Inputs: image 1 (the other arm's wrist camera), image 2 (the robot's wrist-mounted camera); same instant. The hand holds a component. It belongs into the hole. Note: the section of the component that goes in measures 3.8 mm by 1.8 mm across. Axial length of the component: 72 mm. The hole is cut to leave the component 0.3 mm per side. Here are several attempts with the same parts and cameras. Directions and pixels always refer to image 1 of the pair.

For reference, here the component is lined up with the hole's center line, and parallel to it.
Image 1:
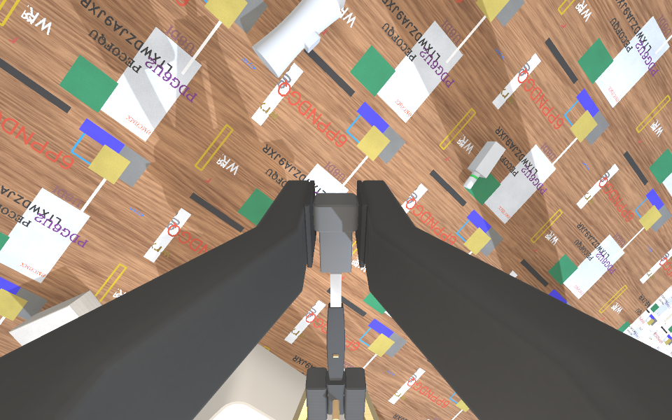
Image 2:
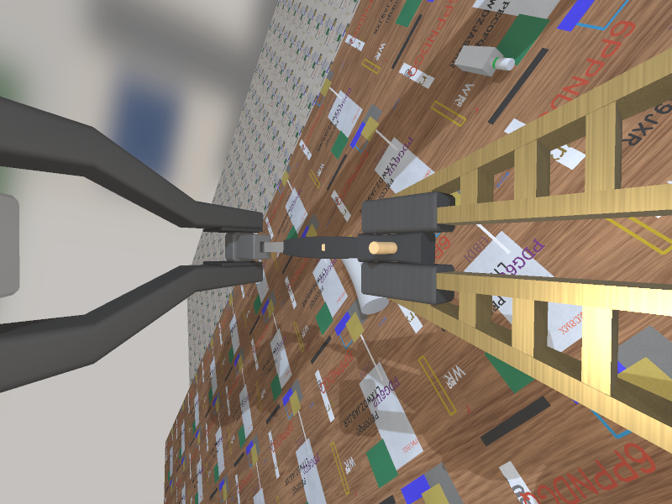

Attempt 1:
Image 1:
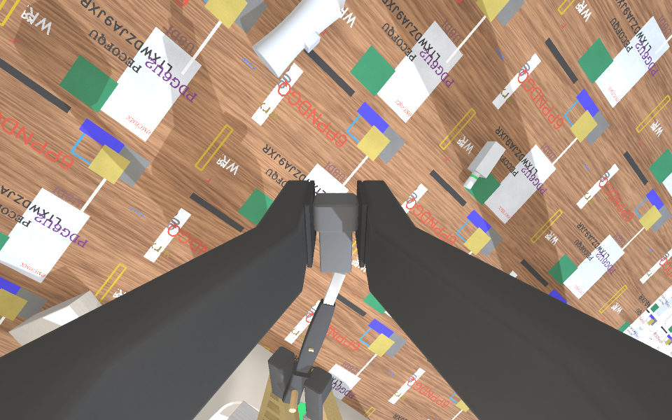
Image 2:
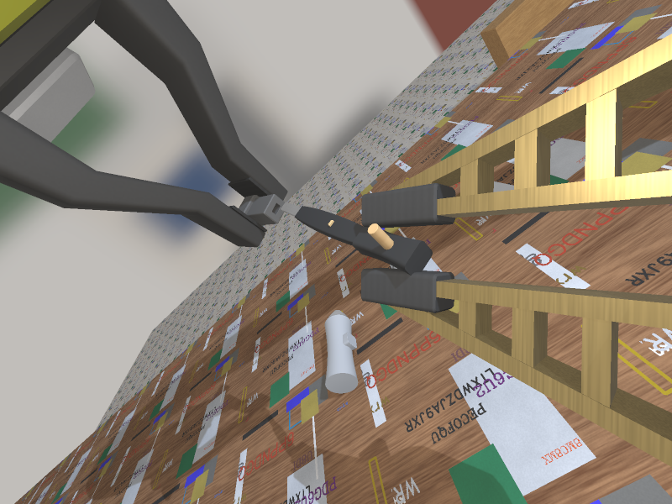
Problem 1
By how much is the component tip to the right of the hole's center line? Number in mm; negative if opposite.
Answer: 1.5

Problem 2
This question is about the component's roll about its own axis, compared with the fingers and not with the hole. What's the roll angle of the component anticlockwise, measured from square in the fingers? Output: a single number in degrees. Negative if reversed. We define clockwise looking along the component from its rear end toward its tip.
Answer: -31.5

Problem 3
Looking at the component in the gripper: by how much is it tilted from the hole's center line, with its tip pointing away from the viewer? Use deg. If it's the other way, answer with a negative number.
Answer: -1.2
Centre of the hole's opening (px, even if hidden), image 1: [335, 265]
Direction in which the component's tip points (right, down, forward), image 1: [0.30, -0.87, -0.40]

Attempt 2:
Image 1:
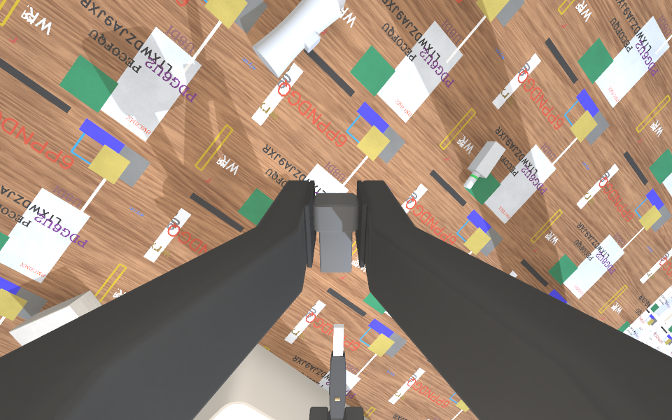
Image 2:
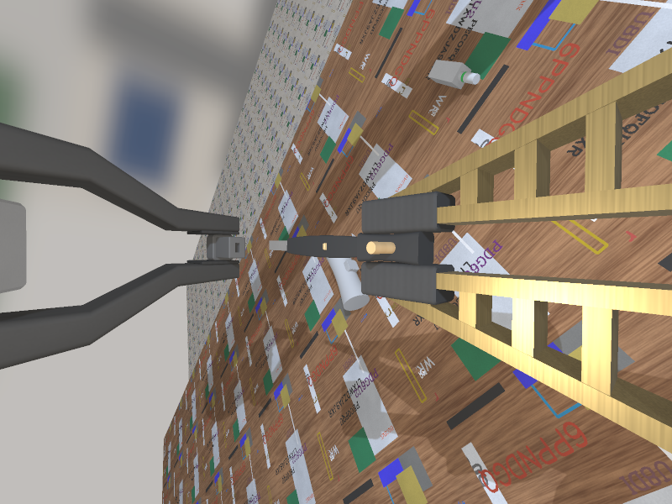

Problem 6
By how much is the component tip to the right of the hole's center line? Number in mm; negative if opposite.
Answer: 1.1

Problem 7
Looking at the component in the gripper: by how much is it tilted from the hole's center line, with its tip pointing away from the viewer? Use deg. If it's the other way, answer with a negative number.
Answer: 2.4
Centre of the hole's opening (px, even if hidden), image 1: [335, 265]
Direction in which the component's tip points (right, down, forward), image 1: [0.01, -0.94, -0.35]
